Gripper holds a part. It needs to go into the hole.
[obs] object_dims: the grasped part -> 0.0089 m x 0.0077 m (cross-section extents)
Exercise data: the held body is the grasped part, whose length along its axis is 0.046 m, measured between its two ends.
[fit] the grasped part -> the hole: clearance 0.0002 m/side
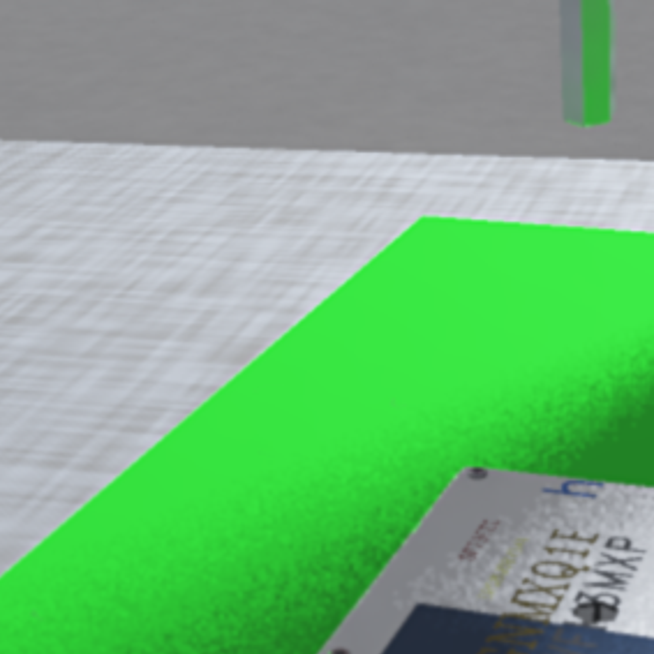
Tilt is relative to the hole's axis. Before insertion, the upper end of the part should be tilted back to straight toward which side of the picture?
Right
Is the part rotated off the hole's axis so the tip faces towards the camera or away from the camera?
Away
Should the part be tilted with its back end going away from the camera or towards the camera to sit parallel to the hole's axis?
Away
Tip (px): (589,117)
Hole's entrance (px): (596,612)
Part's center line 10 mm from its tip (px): (588,56)
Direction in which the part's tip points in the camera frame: [0.11, 0.77, 0.63]
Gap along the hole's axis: 90.2 mm
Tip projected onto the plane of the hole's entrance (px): (578,609)
